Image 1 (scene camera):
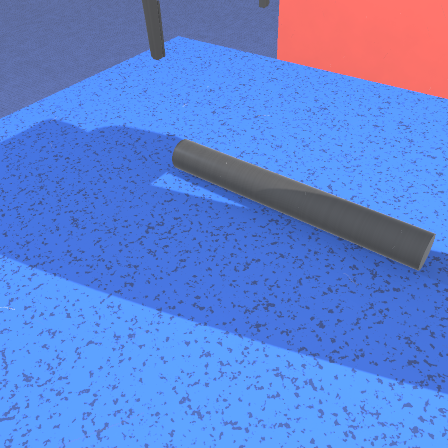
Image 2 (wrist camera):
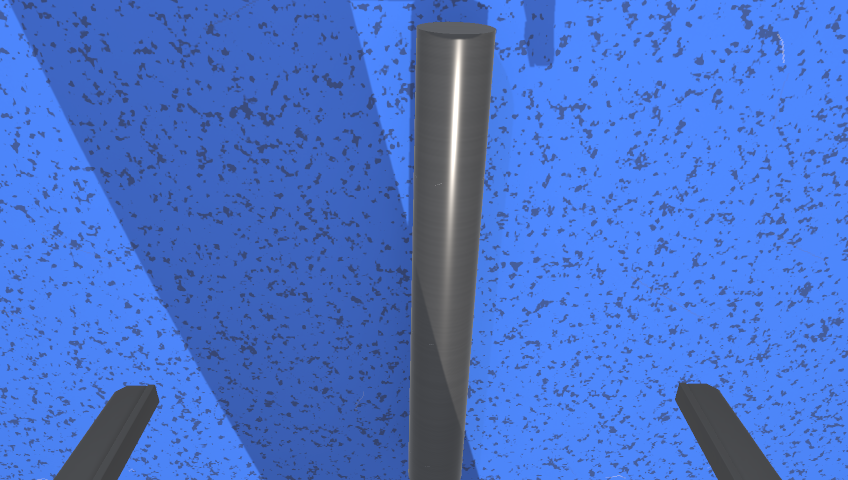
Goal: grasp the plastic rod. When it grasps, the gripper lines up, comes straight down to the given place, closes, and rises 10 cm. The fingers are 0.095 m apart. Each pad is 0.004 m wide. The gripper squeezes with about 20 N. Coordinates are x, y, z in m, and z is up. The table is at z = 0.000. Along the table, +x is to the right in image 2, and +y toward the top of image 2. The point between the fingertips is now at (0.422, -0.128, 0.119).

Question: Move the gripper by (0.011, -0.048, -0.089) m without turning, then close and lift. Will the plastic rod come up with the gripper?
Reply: No.

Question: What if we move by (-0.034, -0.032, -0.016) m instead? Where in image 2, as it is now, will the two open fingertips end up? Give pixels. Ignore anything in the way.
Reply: (64, 451) and (475, 449)

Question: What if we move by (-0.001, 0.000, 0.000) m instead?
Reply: (150, 392) and (669, 390)

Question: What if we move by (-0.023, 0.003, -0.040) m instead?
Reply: (122, 266) and (521, 265)

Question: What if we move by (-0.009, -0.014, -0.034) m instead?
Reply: (184, 340) and (573, 339)

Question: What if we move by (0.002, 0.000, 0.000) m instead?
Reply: (169, 392) and (687, 390)

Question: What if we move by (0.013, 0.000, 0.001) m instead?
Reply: (229, 397) and (751, 395)

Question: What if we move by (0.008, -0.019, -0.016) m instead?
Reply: (241, 406) and (670, 405)
